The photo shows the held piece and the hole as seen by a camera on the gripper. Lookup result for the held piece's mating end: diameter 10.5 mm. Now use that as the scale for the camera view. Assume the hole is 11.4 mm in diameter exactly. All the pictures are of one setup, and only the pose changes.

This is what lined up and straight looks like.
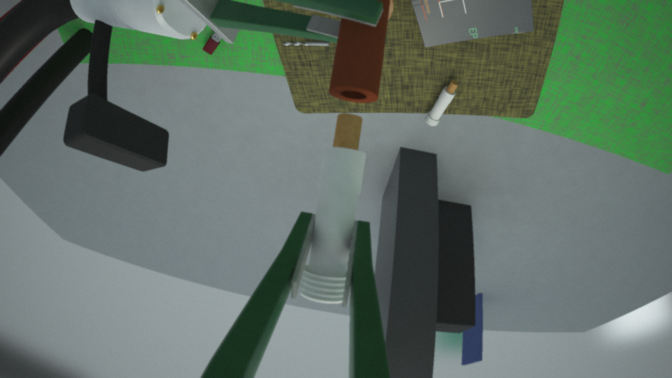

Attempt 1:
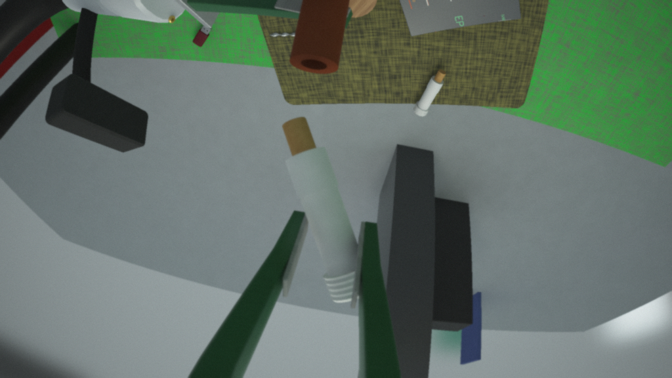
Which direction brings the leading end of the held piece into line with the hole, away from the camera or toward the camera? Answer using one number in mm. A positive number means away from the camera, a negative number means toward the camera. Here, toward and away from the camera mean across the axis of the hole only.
-2
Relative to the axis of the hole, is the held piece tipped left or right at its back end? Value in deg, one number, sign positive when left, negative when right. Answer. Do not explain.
-28.0
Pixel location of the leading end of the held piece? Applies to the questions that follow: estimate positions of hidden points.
[293, 121]
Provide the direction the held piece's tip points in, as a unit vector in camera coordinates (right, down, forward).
[-0.34, -0.94, 0.01]

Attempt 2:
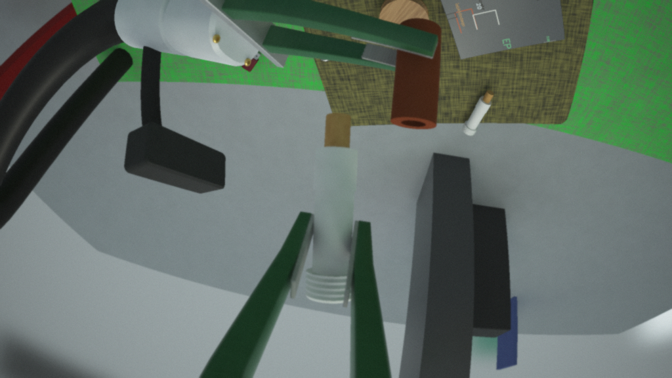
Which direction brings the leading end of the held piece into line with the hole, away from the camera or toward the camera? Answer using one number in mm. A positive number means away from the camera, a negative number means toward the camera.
+12
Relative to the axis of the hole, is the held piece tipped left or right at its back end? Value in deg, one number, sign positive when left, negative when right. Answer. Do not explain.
-4.5
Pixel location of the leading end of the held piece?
[338, 115]
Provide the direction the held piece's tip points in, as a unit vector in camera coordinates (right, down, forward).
[0.05, -1.00, 0.05]

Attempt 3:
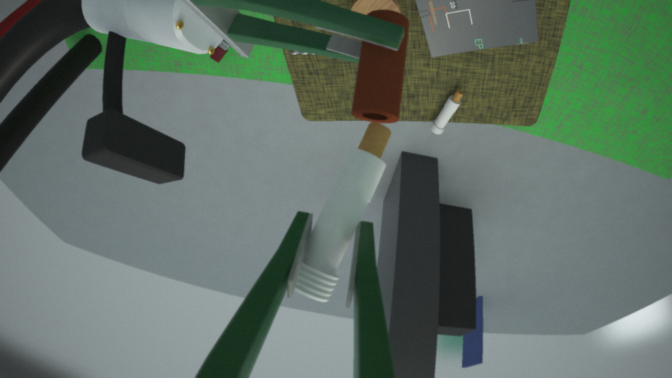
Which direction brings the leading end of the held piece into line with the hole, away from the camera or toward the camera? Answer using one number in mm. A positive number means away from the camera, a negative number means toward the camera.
+1
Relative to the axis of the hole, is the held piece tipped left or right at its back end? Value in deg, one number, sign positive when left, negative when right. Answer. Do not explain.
+15.5
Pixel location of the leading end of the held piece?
[380, 128]
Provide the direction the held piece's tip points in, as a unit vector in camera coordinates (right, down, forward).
[0.42, -0.90, 0.14]

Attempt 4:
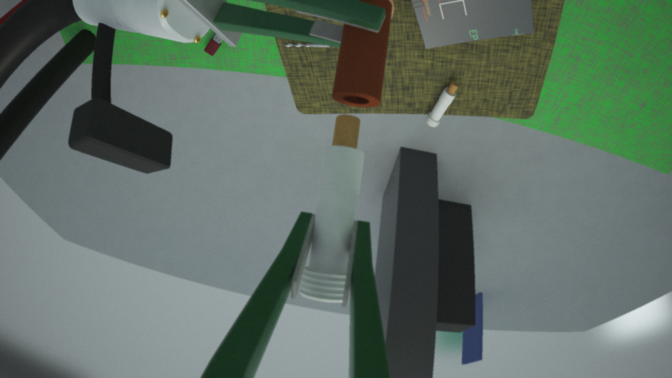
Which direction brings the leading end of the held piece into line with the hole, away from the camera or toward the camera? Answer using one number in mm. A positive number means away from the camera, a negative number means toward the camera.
-2
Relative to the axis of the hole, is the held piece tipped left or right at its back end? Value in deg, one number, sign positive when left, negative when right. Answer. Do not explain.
-0.8
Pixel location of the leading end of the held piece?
[348, 118]
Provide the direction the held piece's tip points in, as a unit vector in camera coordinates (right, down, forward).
[0.14, -0.98, 0.12]

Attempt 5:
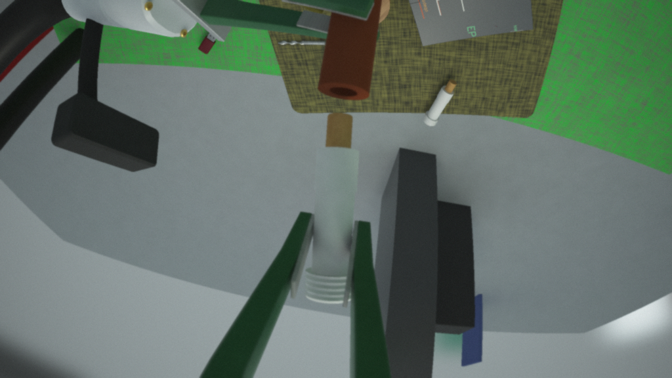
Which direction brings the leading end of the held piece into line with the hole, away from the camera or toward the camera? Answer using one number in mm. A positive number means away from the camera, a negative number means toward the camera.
-6
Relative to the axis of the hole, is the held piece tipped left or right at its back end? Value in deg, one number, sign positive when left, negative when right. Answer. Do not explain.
-4.9
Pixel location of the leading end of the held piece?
[340, 115]
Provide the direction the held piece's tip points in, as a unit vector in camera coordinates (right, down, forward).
[0.06, -1.00, 0.03]

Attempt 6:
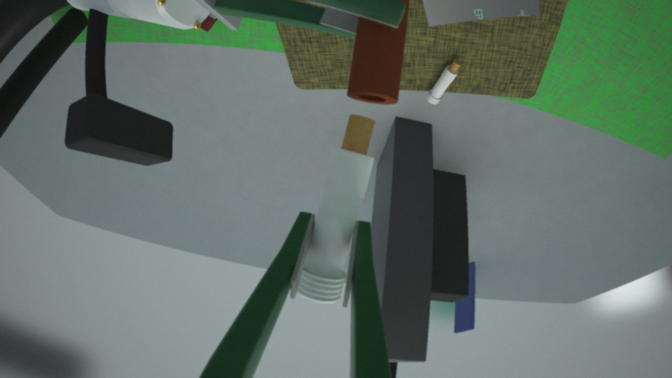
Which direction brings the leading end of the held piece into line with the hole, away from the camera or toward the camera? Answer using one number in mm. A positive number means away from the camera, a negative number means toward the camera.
+2
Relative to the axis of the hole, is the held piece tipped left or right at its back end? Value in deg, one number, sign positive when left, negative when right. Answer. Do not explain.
+6.1
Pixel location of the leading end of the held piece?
[362, 117]
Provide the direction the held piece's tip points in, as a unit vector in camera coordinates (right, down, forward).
[0.25, -0.97, -0.08]

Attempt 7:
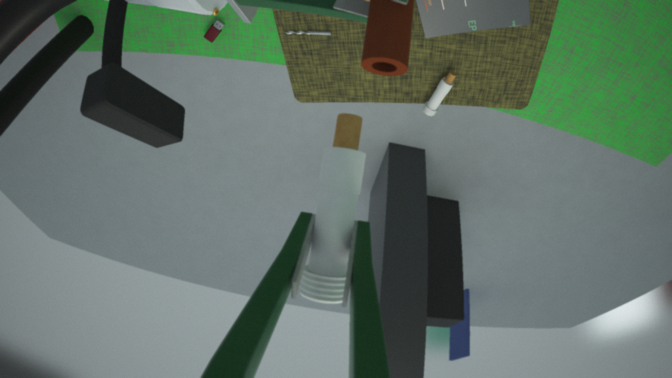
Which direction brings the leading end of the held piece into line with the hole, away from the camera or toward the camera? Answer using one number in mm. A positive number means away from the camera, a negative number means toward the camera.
+5
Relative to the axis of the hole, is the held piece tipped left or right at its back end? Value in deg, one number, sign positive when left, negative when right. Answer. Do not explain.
0.0
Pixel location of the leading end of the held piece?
[350, 116]
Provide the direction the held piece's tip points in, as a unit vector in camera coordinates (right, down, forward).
[0.15, -0.99, 0.02]
